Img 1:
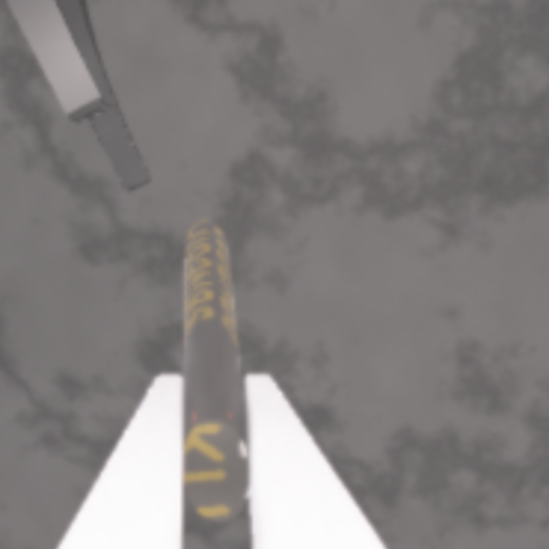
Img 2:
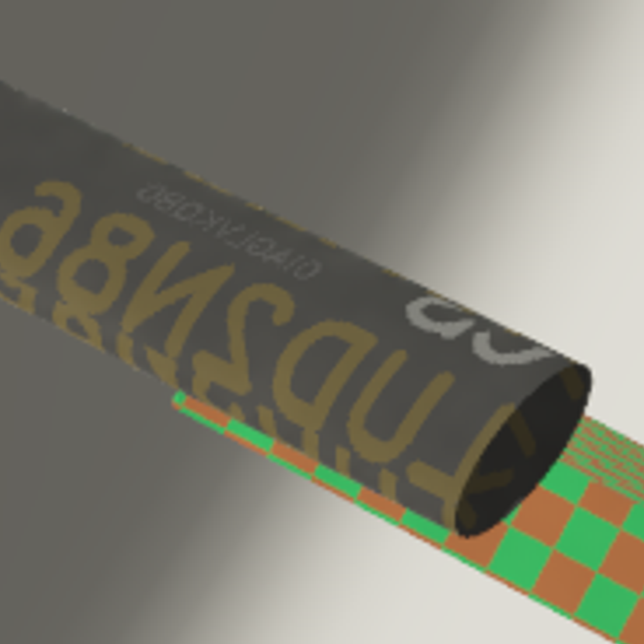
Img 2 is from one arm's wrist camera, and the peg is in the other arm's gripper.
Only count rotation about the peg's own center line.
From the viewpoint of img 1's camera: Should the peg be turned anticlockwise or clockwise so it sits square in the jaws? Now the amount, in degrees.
Clockwise, 5.7 degrees
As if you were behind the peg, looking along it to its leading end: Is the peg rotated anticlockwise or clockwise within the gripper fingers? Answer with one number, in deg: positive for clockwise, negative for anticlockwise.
-5.7
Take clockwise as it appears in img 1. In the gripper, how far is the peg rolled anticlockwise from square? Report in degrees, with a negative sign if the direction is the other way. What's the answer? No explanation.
+5.7
